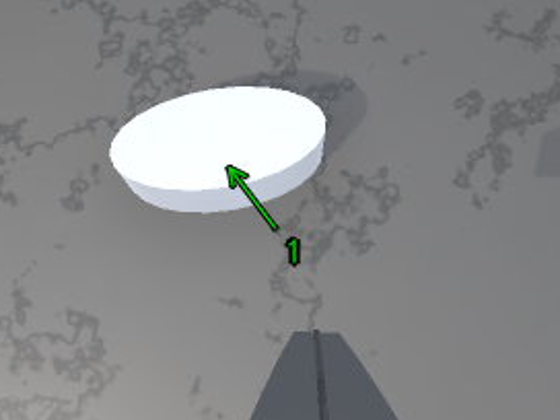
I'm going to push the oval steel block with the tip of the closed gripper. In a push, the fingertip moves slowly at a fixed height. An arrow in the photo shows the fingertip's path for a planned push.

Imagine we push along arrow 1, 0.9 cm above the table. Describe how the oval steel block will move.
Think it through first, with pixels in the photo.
The push goes from (275, 228) to (229, 168).
In the photo, it goes mostly up.
The center of mass is at (222, 151). Projected to the push's height, it's at (224, 158).
The push's line passes through the center of mass.
Pushing up, through the center of mass, slides it with almost no turn.
Answer: It slides along with almost no turn.
